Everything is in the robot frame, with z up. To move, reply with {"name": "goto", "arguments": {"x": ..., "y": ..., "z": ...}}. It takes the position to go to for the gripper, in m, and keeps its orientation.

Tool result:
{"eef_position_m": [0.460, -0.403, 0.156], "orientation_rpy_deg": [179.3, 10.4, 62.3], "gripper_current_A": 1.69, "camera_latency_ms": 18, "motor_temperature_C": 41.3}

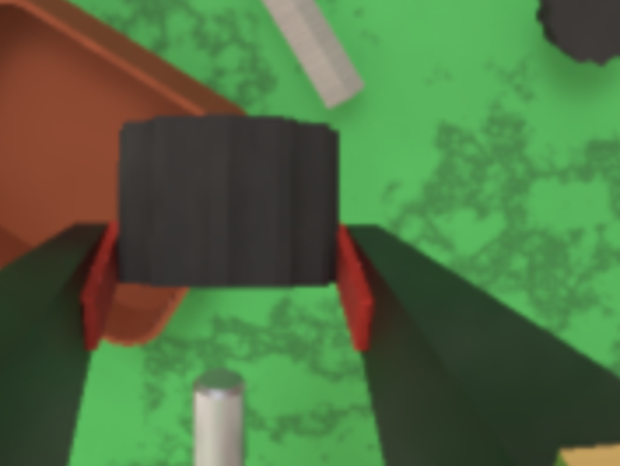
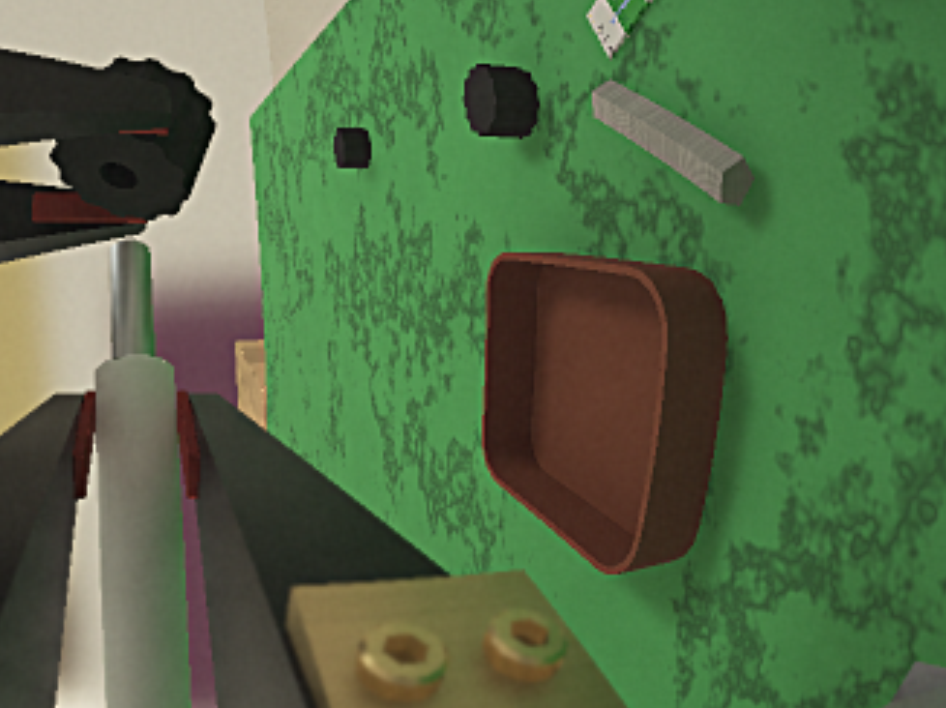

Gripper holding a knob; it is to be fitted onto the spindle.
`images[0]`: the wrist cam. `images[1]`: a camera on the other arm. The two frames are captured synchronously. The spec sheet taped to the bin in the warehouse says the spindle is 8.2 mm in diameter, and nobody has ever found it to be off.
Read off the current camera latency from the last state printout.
18 ms
